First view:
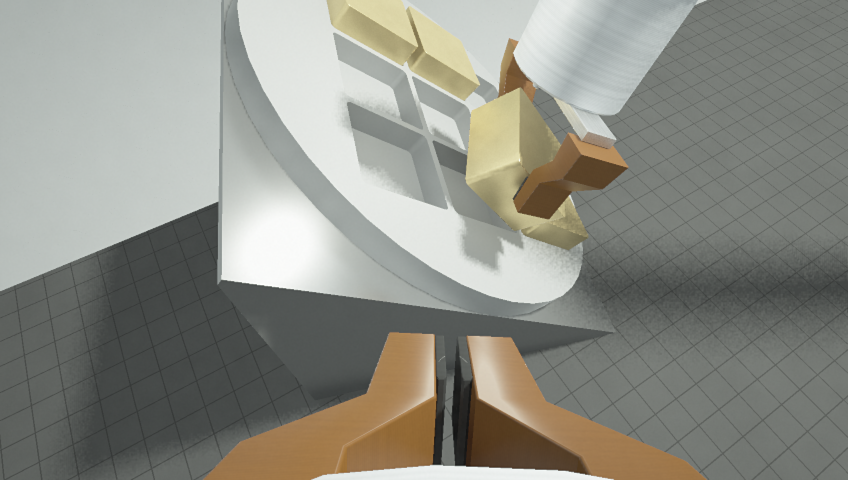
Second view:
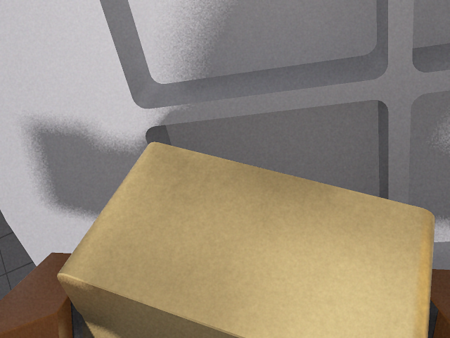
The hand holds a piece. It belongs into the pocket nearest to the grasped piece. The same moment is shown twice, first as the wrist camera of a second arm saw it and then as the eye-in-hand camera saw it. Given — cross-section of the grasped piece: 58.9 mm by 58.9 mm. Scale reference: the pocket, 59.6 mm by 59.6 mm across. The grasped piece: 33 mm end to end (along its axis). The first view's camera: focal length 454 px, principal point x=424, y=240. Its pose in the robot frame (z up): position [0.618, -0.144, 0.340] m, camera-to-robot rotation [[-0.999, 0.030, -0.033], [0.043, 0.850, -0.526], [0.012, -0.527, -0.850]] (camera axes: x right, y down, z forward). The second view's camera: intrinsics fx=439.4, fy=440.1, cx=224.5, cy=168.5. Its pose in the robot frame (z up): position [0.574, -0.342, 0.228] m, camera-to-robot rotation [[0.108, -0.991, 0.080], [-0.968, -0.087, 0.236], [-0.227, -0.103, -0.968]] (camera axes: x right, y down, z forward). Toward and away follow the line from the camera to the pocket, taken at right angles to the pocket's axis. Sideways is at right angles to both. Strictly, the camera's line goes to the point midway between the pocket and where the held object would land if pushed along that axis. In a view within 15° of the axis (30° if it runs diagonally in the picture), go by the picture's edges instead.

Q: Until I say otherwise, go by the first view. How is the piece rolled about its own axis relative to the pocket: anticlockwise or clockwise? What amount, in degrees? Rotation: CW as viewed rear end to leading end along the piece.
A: Clockwise, 13°
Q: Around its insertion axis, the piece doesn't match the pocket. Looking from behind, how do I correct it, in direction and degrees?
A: Counter-clockwise by 13°
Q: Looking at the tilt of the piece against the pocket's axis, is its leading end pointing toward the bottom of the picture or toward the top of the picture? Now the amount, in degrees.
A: Up, 18°
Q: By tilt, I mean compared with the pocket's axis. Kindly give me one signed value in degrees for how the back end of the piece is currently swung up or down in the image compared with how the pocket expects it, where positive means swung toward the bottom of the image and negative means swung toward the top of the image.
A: +18°
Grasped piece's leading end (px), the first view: x=493, y=171
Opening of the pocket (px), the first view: x=475, y=187
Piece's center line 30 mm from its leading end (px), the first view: x=537, y=155
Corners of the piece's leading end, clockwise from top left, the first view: x=471, y=108, x=516, y=162, x=515, y=232, x=464, y=182
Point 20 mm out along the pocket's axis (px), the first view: x=497, y=168
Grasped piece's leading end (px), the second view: x=272, y=253
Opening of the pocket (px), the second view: x=274, y=210
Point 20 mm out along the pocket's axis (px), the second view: x=271, y=263
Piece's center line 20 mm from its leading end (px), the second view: x=246, y=329
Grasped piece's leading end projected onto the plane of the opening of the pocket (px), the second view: x=274, y=210
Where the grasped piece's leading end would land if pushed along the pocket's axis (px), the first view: x=475, y=186
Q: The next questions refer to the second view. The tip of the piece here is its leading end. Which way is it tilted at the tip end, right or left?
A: right
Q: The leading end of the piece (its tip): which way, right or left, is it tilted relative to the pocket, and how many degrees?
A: Right, 13°
